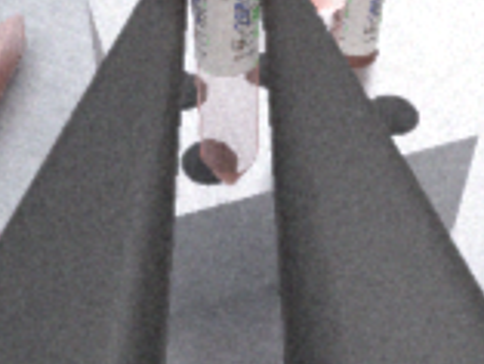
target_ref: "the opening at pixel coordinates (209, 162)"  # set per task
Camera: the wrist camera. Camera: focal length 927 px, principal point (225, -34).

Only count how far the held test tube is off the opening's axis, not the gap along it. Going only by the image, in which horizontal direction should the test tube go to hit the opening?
Leftward
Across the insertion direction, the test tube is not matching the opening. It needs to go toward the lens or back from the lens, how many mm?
Back from the lens, 8.5 mm.
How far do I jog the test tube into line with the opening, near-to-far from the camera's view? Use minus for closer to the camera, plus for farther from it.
+8.5 mm
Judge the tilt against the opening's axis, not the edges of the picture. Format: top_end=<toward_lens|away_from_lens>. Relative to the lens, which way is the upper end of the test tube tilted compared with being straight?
top_end=toward_lens
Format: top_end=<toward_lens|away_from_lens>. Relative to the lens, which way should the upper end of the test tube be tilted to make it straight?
top_end=away_from_lens
